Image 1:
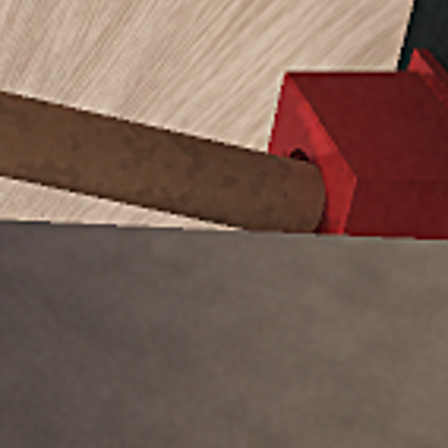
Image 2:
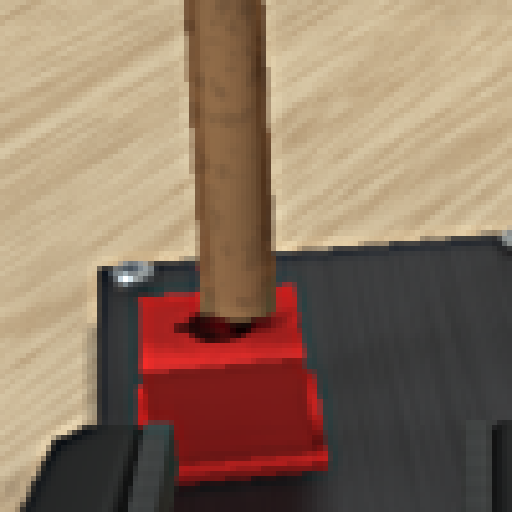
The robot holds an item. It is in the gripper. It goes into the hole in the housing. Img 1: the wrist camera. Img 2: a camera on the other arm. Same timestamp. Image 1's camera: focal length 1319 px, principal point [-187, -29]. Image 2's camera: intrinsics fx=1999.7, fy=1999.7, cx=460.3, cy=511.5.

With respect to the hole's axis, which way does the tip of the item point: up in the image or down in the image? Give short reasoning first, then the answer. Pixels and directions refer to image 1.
Tip at [299, 201]
30 mm back along its center line: [54, 145]
If it were straight, that would be at [33, 199]
The difference has a component of 53.5 px up in the image
At about 9.27 px/mm, that's 53.5 / 9.27 = 5.8 mm
Its tail end leans asin(5.8 / 30) = 11° that way, so its tip points down in the image
Answer: Down

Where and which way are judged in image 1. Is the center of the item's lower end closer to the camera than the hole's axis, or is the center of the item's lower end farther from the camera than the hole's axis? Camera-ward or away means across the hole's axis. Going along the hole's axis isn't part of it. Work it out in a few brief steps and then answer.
Image 1: tip at [299, 201], hole at [299, 189]
Image 2: tip at [244, 310], hole at [220, 324]
Let g be the gap along the axis, d the offset away from image 1's camera, and s the offset downward in image 1
s ≈ 1.3 mm
In image 1 it looks 0.1 mm out along the axis: 0.93 g + 0.37 d = 0.1
In image 2 it looks 3.5 mm across the axis (right is positive): -0.81 d + 0.59 s = 3.5
Solving: g = 1.4 mm, d = -3.4 mm
Answer: Closer

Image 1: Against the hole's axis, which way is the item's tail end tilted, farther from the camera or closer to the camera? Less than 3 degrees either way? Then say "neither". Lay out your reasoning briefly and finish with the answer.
If it were straight, the item would be seen about 68° from end-on
It's seen about 57° from end-on
Its tail end leans 68 - 57 = 11° closer to the camera, so its tip points farther from the camera
Answer: Closer

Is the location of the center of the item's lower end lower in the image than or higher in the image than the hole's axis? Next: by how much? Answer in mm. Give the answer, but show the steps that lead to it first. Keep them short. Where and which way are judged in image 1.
Tip at [299, 201], hole at [299, 189]
Gap along the axis ≈ 1.4 mm
Pushed straight in, it lands at [312, 201]
Its miss has a component of 12.0 px down in the image
Scale that way ≈ 8.98 px/mm
Offset = 12.0 / 8.98 = 1.3 mm
Answer: Lower, 1.3 mm
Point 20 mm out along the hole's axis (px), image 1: [126, 188]
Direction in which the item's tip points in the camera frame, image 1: [0.95, 0.23, 0.20]
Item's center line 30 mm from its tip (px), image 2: [234, 87]
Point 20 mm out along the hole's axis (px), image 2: [206, 193]
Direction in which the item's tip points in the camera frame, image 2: [0.01, 0.93, 0.36]
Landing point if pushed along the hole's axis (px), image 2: [245, 319]

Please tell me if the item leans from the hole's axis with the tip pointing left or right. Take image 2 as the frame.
Left

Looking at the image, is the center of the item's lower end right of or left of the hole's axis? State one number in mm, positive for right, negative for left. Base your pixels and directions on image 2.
+3.5

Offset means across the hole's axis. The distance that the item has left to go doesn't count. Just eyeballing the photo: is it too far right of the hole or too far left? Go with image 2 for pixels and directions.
It's too far right.
